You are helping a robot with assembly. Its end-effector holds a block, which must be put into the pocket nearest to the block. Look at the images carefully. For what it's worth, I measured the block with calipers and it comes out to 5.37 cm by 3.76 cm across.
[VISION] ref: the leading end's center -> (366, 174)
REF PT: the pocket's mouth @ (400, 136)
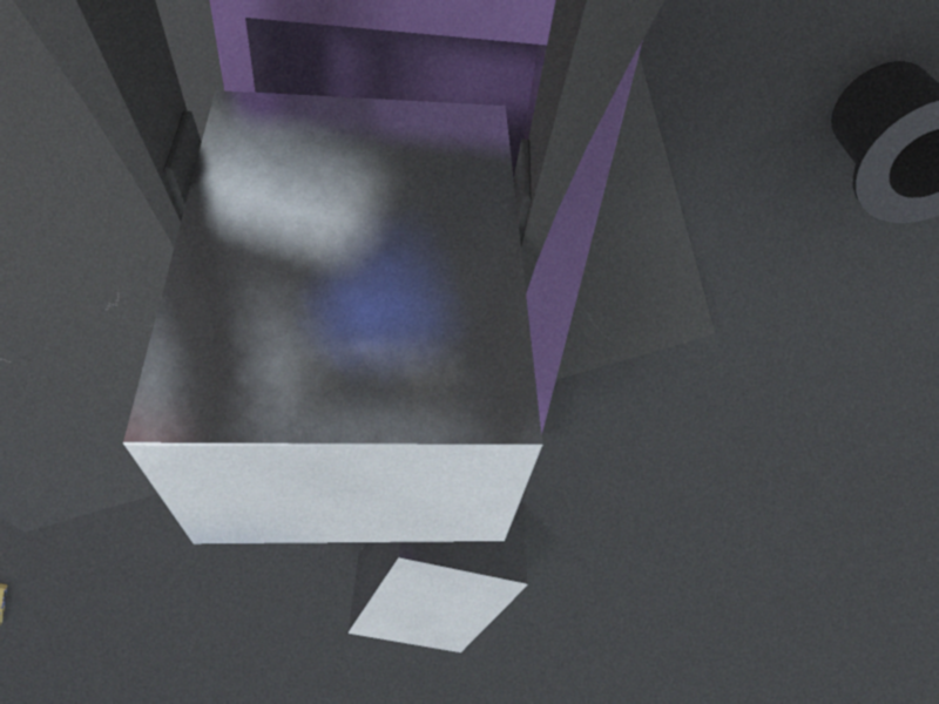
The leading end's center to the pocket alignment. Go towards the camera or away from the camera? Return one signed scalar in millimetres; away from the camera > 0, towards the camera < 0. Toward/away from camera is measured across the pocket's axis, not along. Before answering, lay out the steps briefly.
Leading end at (366, 174), pocket at (400, 136)
Gap along the axis ≈ 9.5 mm
Pushed straight in, it lands at (371, 152)
Its miss has a component of 22.2 px away from the camera
Scale that way ≈ 4.17 px/mm
Offset = 22.2 / 4.17 = 5.3 mm
Answer: -5.3

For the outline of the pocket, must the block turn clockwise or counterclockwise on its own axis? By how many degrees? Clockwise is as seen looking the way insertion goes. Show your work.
Across its leading end, its midline runs from (234, 169) to (493, 180)
Matched to the pocket, that would run from (234, 169) to (493, 180)
So it's rolled about 0°
Answer: 0°

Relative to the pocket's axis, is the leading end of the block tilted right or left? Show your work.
Leading end at (366, 174)
50 mm back along its center line: (354, 377)
If it were straight, that would be at (330, 340)
The difference has a component of 29.6 px right
At about 6.19 px/mm, that's 29.6 / 6.19 = 4.8 mm
Its tail end leans asin(4.8 / 50) = 6° that way, so its leading end points left
Answer: Left

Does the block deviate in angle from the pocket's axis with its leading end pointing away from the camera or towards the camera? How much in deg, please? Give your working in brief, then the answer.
Leading end at (366, 174)
50 mm back along its center line: (354, 377)
If it were straight, that would be at (330, 340)
The difference has a component of 36.9 px away from the camera
At about 4.2 px/mm, that's 36.9 / 4.2 = 8.8 mm
Its tail end leans asin(8.8 / 50) = 10° that way, so its leading end points towards the camera
Answer: 10° towards

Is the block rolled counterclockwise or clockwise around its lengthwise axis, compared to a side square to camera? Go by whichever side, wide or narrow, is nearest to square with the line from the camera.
Counterclockwise
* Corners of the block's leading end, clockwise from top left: (215, 89), (505, 105), (483, 241), (249, 233)
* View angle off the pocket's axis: 28°
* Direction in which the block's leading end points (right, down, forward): [-0.04, -0.83, 0.56]
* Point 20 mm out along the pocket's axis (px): (392, 186)
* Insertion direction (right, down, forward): [0.01, -0.71, 0.71]
